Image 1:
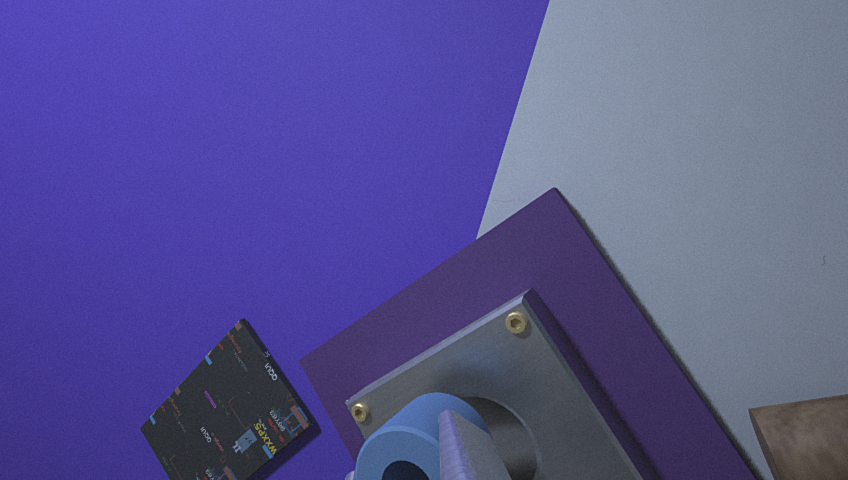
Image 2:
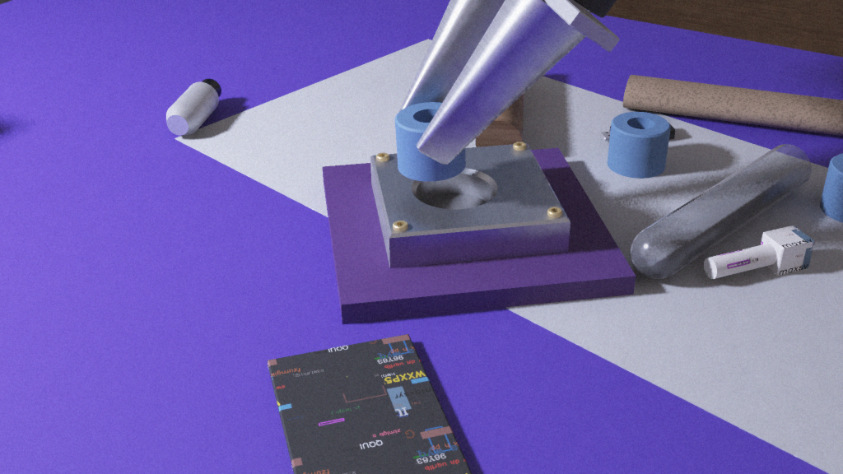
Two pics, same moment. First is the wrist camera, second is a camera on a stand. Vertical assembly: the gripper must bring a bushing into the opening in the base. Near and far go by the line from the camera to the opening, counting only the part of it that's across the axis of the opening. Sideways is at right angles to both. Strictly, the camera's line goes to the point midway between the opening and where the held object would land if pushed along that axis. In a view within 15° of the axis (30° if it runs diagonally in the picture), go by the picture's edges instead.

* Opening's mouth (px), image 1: (477, 454)
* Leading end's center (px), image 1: (443, 444)
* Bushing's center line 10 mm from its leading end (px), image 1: (430, 461)
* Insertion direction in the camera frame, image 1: [0.39, -0.08, 0.92]
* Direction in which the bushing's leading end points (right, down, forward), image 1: [0.41, -0.04, 0.91]
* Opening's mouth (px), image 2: (454, 187)
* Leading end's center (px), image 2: (431, 165)
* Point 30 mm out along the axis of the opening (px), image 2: (454, 127)
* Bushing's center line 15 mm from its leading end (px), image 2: (430, 134)
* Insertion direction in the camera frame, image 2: [0.01, 0.85, 0.53]
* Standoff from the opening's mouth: 12.6 mm
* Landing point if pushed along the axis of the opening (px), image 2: (432, 190)
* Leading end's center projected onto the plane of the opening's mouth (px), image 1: (458, 425)
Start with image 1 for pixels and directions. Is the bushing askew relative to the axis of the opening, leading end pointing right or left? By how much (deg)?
2° right
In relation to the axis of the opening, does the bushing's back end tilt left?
Yes
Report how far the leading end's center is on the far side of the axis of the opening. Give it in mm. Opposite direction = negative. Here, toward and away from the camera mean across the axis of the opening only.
-3.9
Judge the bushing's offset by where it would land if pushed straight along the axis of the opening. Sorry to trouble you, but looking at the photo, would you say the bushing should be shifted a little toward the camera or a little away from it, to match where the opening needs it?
away
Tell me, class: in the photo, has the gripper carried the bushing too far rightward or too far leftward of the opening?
It has carried it too far leftward.
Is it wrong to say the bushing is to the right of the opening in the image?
Yes
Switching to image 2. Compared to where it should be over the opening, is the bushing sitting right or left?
left
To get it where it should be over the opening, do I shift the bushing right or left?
right
